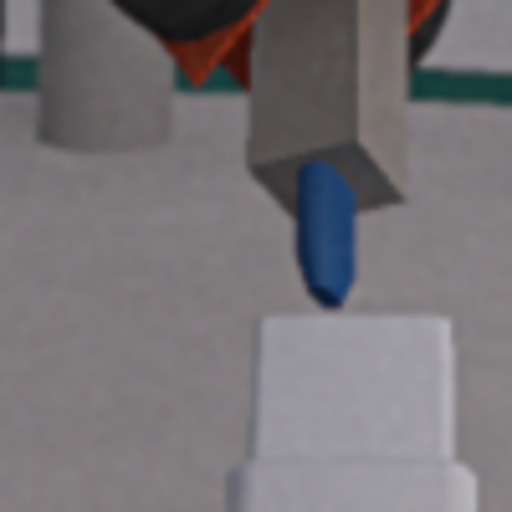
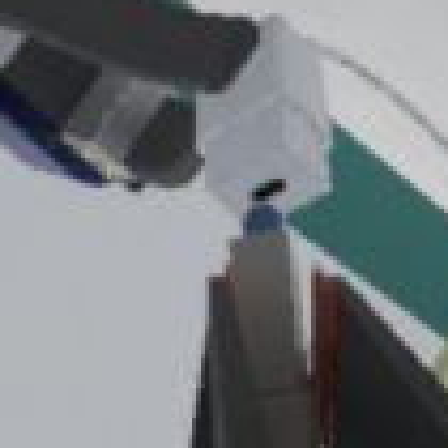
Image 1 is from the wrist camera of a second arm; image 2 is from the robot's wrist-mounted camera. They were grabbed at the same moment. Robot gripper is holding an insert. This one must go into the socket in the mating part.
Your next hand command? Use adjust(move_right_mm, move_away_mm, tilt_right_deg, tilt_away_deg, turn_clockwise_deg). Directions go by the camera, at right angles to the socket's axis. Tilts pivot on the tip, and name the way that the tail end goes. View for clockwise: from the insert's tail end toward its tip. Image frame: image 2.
adjust(1.4, 2.0, 0, 0, -23)

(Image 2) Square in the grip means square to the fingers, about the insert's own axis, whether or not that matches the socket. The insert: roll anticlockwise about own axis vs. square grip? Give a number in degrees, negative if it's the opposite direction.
+16

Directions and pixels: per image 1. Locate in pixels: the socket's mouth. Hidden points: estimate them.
(354, 371)

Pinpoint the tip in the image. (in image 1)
(324, 298)

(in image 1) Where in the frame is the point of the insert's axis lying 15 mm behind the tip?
(328, 143)

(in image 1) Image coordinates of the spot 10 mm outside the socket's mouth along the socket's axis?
(356, 260)

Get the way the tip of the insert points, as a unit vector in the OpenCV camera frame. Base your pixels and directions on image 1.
[0.00, 0.94, -0.33]

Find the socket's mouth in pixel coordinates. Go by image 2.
(267, 190)

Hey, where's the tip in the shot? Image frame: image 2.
(260, 208)

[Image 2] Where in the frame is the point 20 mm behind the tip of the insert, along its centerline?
(266, 293)

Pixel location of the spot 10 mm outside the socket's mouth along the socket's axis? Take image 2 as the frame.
(270, 230)

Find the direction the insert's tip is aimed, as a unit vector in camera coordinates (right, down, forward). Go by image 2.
[0.00, -0.76, 0.64]

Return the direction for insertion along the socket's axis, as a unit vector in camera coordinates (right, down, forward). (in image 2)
[0.00, -0.76, 0.64]

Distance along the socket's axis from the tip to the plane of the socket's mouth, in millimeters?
6 mm

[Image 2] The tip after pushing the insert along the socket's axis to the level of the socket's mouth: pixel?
(259, 183)

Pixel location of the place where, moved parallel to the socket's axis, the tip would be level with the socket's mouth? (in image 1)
(323, 370)
